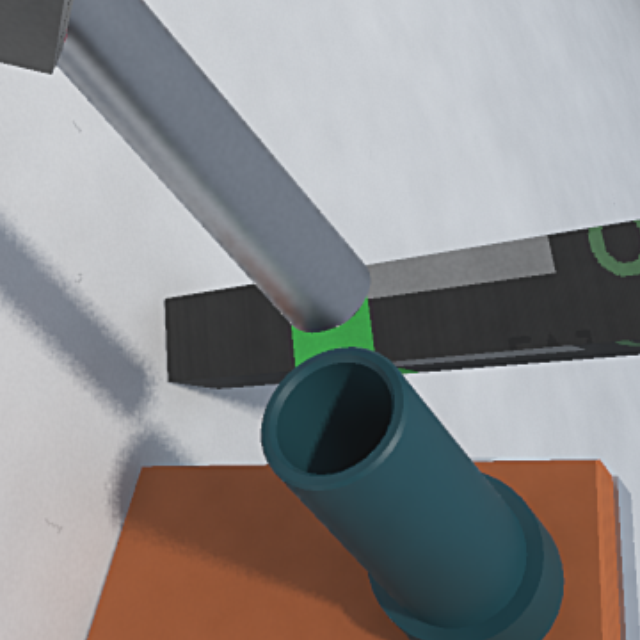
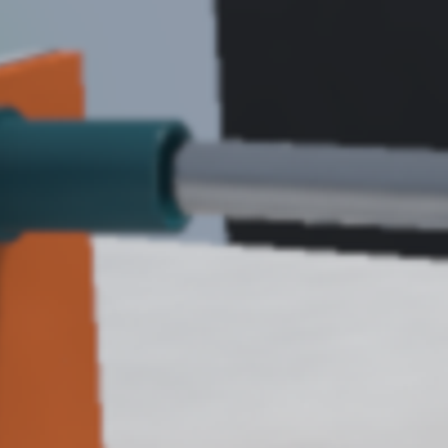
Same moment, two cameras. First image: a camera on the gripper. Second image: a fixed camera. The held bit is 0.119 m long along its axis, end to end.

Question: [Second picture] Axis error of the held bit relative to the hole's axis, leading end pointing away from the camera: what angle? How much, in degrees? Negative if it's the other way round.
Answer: 0

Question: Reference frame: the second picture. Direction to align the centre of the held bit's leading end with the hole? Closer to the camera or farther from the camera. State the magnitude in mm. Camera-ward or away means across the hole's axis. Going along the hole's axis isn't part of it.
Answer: 12 mm farther

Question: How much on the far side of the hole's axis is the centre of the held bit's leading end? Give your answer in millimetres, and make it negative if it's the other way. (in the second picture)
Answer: -12

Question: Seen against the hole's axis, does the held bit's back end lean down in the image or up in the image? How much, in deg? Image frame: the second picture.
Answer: 2 degrees down

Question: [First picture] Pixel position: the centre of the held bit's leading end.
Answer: [332, 299]

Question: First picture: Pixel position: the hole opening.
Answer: [329, 412]

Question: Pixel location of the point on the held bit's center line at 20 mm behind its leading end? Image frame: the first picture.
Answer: [238, 192]

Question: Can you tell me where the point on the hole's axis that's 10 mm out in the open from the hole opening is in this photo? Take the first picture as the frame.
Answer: [285, 361]

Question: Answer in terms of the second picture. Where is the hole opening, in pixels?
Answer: [177, 176]

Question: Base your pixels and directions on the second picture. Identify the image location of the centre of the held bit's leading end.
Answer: [183, 176]

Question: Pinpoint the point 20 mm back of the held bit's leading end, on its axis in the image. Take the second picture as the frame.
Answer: [302, 182]

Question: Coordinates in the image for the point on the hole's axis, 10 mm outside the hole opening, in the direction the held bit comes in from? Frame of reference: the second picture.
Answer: [234, 177]

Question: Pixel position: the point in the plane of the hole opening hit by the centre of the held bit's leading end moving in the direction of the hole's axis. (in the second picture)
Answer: [147, 176]

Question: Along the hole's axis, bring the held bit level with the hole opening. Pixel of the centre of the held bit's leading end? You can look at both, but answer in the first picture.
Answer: [357, 330]
